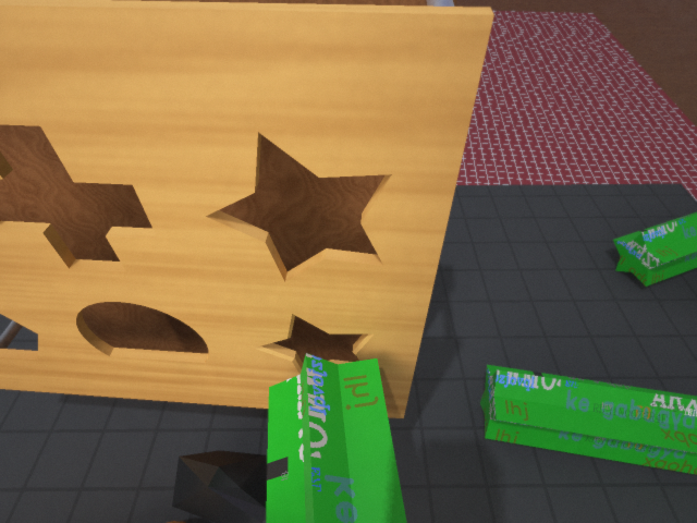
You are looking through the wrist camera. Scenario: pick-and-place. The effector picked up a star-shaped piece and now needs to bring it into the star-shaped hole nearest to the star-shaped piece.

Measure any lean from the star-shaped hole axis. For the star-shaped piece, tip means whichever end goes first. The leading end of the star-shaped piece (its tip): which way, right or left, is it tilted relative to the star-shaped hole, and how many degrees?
Left, 10.7°
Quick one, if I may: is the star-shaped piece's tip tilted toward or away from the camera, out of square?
Away
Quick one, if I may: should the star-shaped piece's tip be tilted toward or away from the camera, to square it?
Toward
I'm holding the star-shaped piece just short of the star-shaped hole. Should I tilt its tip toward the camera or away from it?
Toward the camera.
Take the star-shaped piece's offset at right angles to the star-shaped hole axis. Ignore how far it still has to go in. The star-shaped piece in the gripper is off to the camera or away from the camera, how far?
Away from the camera, 5.0 mm.
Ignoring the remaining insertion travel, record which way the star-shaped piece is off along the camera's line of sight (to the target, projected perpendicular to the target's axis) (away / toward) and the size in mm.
Away, 5.0 mm
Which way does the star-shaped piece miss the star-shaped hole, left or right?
right
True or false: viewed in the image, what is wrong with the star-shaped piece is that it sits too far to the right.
True
